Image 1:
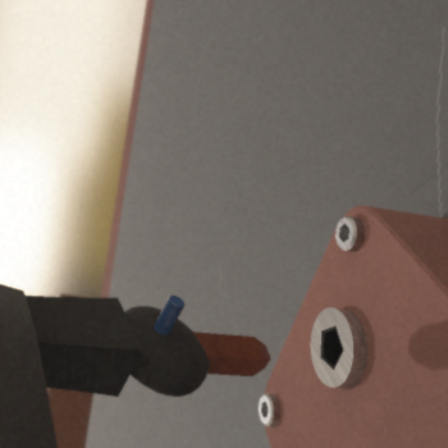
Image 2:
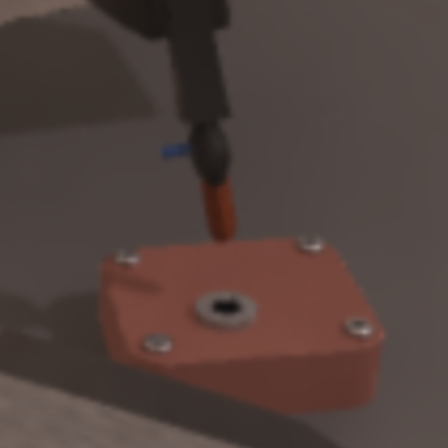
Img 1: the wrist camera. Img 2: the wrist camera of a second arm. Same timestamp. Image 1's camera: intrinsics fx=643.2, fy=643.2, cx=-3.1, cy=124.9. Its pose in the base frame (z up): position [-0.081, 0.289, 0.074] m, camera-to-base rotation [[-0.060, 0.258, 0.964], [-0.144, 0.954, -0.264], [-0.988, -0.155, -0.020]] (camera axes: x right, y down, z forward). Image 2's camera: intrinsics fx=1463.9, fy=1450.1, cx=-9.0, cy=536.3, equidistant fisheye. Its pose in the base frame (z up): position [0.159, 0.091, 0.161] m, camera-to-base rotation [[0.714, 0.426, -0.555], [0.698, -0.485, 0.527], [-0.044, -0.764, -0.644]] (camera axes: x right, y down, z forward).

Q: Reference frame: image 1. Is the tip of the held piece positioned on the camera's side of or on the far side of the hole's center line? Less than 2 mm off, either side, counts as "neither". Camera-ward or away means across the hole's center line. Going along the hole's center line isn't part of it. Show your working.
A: Image 1: tip at (263, 356), hole at (330, 346)
Image 2: tip at (223, 240), hole at (226, 306)
Let g be the gap along the axis, d the offset away from image 1's camera, and s the offset downward in image 1
s ≈ 2.8 mm
In image 1 it looks 8.9 mm out along the axis: 0.87 g + 0.5 d - 0.01 s = 8.9
In image 2 it looks -1.1 mm across the axis (right is positive): 0.82 d + 0.57 s = -1.1
Solving: g = 12.2 mm, d = -3.3 mm
Answer: camera's side
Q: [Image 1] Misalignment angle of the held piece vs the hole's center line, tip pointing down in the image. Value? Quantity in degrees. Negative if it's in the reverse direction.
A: -3
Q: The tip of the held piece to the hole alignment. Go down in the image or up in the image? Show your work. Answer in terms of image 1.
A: Tip at (263, 356), hole at (330, 346)
Gap along the axis ≈ 12.2 mm
Pushed straight in, it lands at (343, 368)
Its miss has a component of 19.7 px down in the image
Scale that way ≈ 6.94 px/mm
Offset = 19.7 / 6.94 = 2.8 mm
Answer: up
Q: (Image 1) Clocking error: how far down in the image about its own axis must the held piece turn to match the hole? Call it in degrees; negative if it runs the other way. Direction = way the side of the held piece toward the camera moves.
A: -2
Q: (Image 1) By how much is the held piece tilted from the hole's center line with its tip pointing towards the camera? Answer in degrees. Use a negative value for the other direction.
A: -16
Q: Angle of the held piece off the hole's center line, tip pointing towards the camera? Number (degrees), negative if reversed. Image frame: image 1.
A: -16
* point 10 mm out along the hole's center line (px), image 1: (267, 337)
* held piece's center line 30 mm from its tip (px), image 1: (79, 343)
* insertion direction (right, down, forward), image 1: [0.99, 0.15, 0.02]
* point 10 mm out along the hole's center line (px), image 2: (228, 261)
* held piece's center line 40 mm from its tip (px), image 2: (190, 35)
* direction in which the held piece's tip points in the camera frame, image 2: [0.20, 0.88, 0.44]
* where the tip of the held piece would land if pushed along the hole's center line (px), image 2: (221, 295)
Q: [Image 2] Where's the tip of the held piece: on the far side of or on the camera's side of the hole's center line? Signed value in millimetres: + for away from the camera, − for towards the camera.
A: 4.3
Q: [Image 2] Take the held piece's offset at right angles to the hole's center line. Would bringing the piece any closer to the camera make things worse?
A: No
